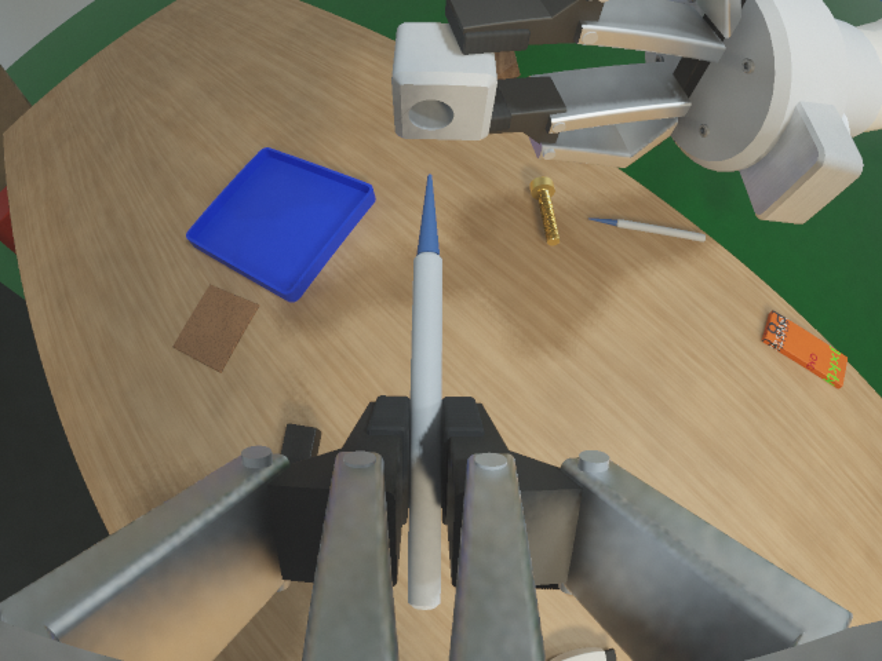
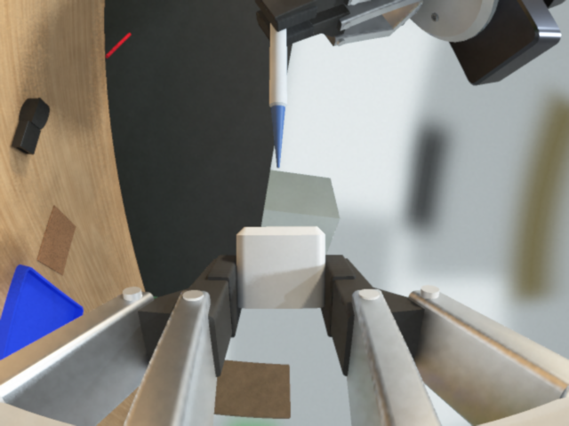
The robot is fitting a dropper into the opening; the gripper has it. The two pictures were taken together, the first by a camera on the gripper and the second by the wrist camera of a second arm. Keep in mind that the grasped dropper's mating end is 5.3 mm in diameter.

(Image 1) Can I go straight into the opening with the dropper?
Yes. It's lined up and straight, so slide it straight in.
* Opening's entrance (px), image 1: (431, 115)
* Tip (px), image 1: (429, 175)
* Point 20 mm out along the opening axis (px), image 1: (429, 173)
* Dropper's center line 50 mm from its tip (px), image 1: (426, 376)
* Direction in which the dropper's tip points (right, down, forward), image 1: [0.01, -0.95, 0.31]
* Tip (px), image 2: (278, 167)
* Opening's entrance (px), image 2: (278, 227)
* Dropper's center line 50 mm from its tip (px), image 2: (278, 45)
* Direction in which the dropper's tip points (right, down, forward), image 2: [0.01, 1.00, -0.05]
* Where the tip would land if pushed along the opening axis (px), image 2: (278, 227)
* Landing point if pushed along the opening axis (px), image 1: (431, 115)
